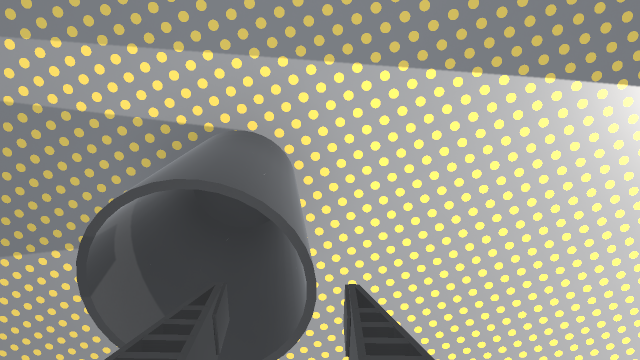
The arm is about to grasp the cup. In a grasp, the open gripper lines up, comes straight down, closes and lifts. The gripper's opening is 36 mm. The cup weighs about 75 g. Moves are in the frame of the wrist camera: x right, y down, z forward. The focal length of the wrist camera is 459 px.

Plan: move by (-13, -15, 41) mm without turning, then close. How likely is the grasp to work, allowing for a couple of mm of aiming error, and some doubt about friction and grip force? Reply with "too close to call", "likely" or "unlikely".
unlikely

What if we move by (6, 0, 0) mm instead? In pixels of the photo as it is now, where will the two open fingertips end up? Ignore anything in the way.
(247, 301) and (362, 303)

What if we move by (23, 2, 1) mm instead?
(302, 307) and (418, 308)

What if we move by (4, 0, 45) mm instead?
(259, 272) and (348, 273)

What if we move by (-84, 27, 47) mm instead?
(46, 337) and (134, 339)

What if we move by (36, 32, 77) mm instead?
(336, 326) and (412, 327)

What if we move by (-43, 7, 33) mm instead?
(134, 296) and (228, 297)

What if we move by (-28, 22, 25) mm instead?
(164, 342) and (263, 344)

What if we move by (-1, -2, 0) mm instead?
(224, 295) and (340, 296)
